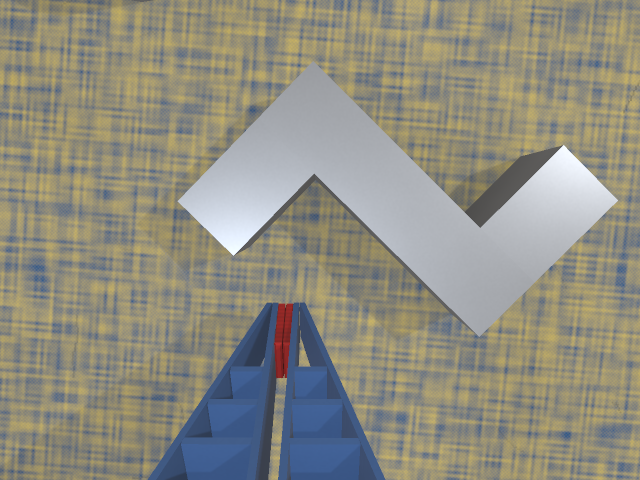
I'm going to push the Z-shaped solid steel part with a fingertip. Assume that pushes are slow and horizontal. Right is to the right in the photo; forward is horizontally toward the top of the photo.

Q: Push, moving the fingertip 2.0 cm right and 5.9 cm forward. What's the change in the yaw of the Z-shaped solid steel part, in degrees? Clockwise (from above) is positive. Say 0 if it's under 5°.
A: 28
